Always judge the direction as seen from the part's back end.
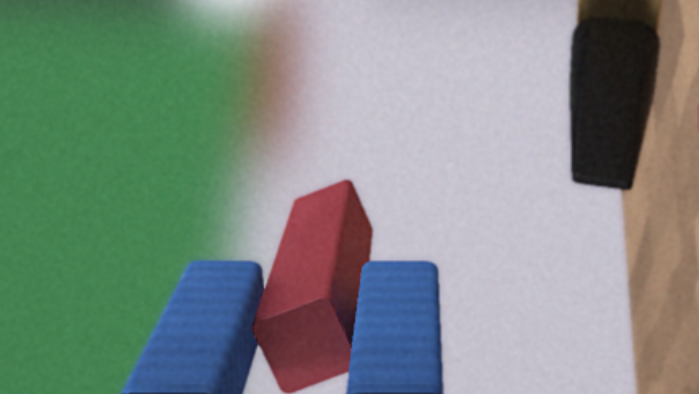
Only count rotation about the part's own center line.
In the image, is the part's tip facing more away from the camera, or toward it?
Away
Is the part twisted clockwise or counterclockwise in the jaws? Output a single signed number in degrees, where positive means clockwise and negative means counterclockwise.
-22
